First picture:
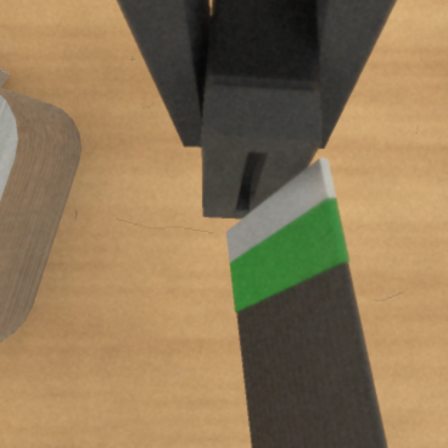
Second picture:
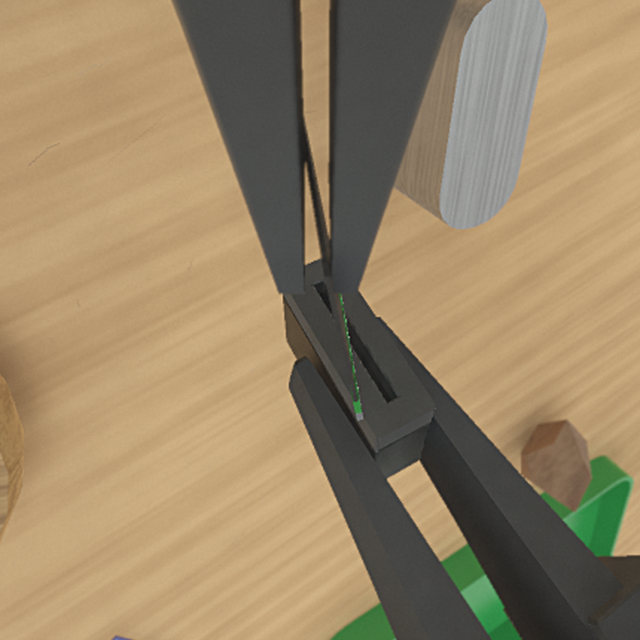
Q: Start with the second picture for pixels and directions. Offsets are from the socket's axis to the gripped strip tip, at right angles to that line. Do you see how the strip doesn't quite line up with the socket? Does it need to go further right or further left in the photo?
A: It needs to go further right.

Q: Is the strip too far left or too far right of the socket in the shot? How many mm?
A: Left, 1 mm

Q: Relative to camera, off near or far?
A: Near

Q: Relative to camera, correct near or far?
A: Far

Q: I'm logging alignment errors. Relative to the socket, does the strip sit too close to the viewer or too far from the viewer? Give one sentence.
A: It sits too close to the viewer.

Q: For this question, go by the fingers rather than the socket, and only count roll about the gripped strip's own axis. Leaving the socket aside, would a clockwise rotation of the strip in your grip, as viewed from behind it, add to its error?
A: No

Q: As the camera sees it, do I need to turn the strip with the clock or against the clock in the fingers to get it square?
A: with

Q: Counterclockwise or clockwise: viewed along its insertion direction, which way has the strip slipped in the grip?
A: It has slipped counterclockwise in the grip.

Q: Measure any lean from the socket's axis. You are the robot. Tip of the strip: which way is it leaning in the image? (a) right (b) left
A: a

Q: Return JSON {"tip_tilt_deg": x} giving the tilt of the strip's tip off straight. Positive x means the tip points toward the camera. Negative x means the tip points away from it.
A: {"tip_tilt_deg": -9}

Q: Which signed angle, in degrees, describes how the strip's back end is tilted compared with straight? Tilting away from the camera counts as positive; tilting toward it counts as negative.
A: -9°

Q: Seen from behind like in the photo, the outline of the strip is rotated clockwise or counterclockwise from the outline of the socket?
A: clockwise
